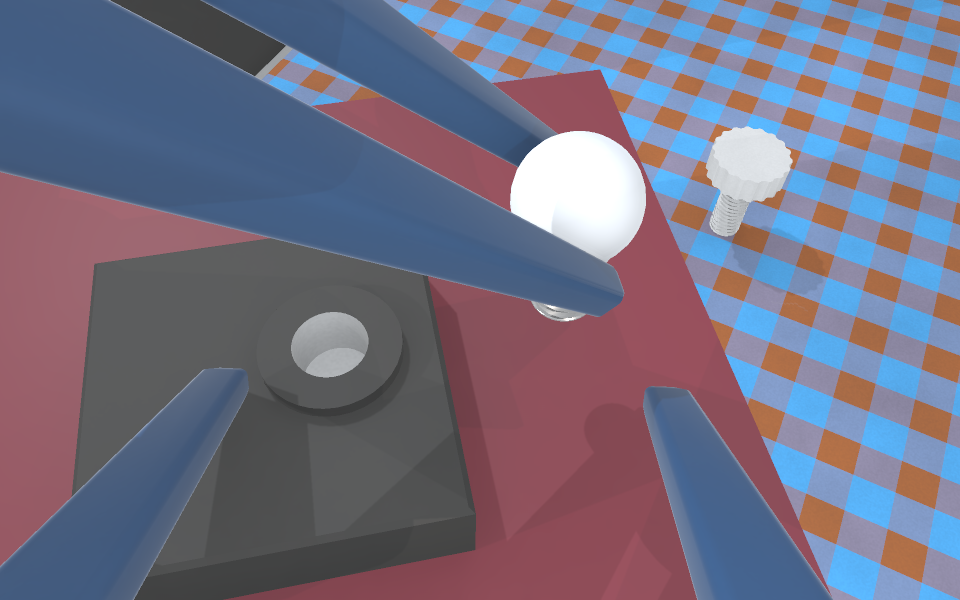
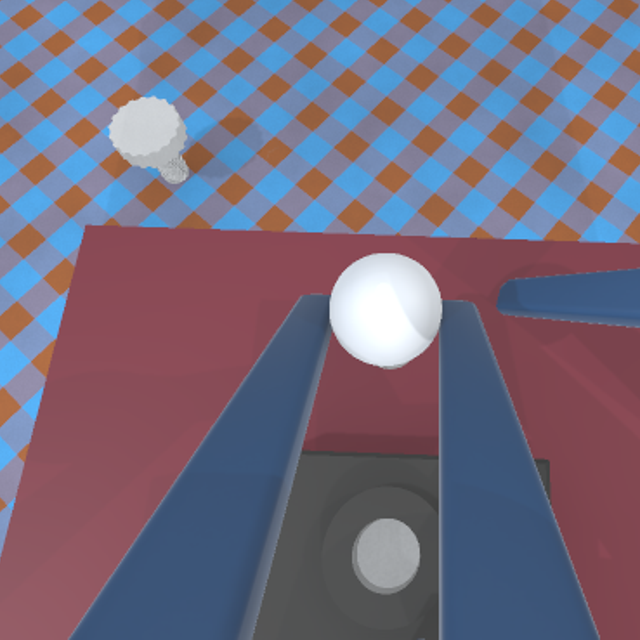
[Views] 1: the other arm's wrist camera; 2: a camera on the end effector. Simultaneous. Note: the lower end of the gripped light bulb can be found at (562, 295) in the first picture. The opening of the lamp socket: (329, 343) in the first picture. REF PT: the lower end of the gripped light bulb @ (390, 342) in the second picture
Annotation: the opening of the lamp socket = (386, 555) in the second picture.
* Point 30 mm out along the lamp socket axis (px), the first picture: (298, 230)
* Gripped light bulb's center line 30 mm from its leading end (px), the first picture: (581, 176)
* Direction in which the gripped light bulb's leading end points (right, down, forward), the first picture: [-0.01, 0.57, 0.82]
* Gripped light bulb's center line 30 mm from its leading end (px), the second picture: (384, 300)
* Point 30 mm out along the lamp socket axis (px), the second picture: (378, 565)
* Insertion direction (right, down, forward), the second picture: [0.00, 0.40, 0.92]
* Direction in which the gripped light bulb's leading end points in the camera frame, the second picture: [0.00, 0.40, 0.92]
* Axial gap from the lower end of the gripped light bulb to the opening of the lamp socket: 2 mm
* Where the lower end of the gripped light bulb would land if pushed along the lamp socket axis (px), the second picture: (390, 344)
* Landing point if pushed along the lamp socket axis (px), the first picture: (561, 300)
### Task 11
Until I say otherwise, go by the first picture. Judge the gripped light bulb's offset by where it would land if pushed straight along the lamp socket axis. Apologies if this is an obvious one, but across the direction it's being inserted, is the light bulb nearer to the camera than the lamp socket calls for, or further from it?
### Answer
further
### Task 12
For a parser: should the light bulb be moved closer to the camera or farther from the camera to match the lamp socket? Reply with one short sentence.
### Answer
It should be moved closer to the camera.
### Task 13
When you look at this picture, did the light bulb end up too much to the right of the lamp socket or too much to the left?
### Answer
right
